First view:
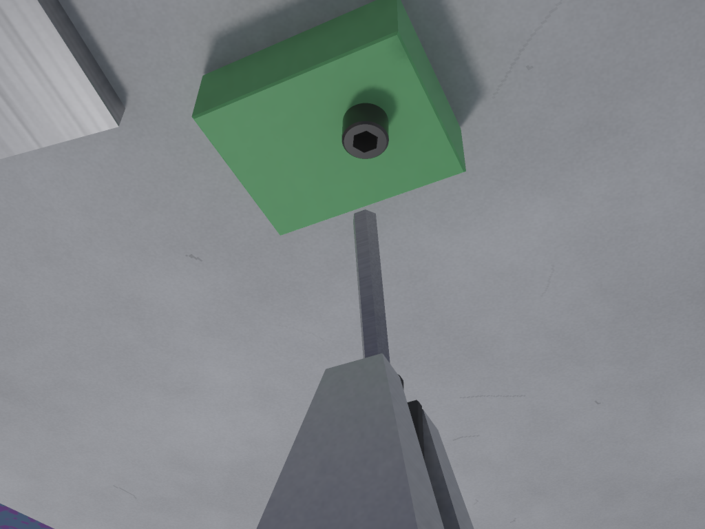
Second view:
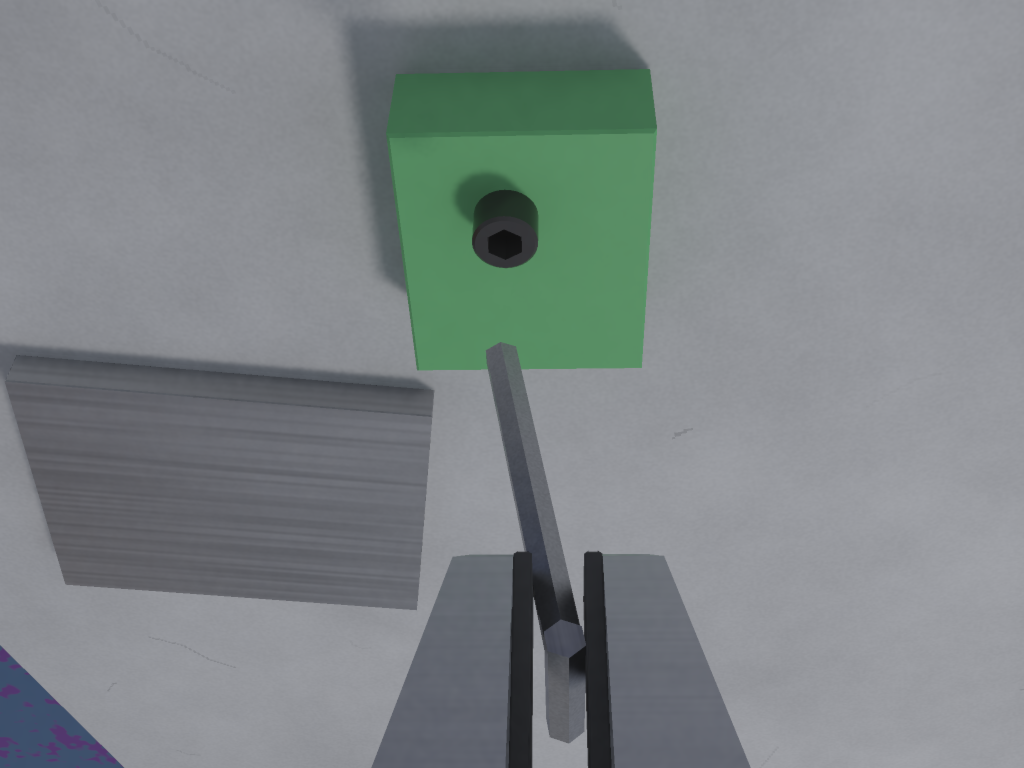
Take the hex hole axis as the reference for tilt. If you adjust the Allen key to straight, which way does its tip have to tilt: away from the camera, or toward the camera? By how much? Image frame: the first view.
Away from the camera, 9 degrees
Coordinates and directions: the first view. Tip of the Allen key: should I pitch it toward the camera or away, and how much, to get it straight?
Away, 9°
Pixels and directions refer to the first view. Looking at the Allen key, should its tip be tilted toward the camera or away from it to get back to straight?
away
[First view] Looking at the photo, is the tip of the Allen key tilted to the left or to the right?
To the left.
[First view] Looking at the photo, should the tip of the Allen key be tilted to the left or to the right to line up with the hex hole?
To the right.
